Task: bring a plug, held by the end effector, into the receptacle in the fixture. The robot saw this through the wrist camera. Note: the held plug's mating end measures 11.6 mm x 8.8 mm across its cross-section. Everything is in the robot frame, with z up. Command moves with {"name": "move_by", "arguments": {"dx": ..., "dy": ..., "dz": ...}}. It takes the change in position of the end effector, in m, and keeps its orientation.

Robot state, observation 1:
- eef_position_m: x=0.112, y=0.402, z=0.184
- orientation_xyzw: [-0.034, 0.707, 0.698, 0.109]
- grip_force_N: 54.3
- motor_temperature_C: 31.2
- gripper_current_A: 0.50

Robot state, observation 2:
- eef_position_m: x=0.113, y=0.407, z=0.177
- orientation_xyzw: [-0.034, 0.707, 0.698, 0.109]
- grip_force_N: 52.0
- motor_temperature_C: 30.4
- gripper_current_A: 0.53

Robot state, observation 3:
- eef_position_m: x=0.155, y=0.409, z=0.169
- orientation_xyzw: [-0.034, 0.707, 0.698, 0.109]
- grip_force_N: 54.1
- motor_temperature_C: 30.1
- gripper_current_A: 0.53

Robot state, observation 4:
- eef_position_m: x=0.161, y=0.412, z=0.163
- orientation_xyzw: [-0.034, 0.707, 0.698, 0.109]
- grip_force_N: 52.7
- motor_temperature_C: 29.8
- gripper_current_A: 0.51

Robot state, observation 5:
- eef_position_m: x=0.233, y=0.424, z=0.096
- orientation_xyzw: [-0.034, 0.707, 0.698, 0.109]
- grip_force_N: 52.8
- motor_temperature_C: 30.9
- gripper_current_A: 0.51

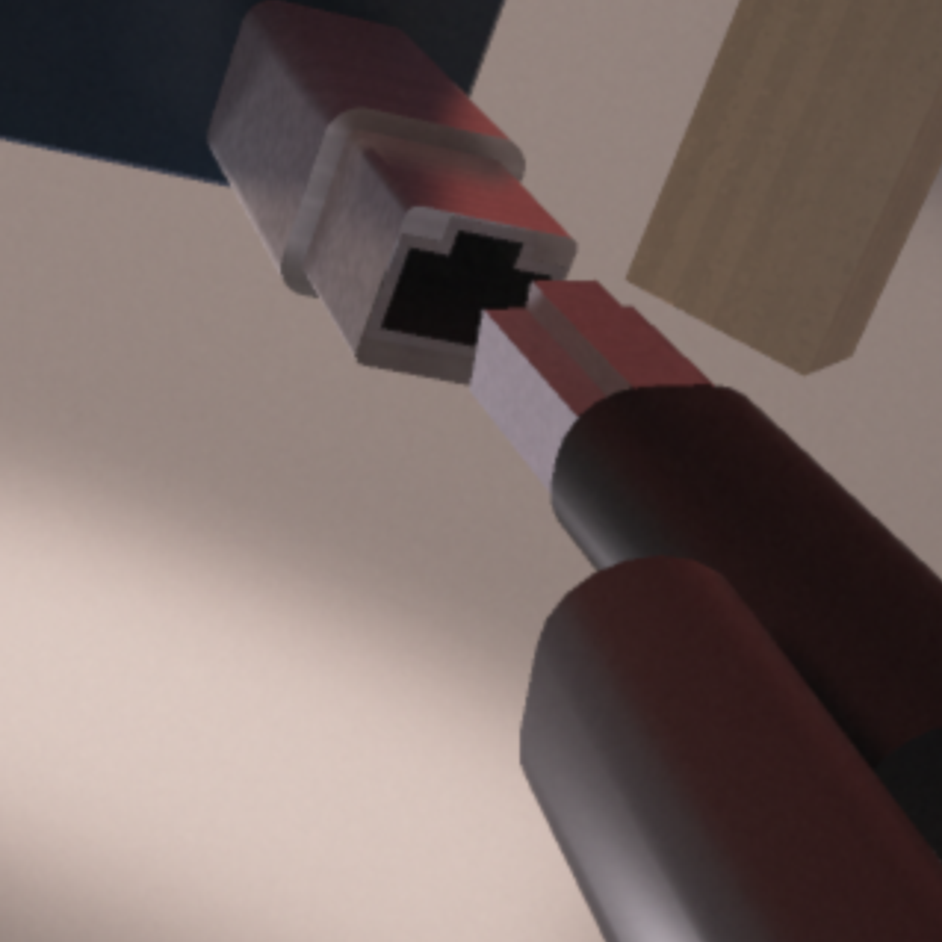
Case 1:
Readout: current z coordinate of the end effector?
0.096

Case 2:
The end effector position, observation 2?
x=0.113, y=0.407, z=0.177

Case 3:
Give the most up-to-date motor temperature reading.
30.9 C
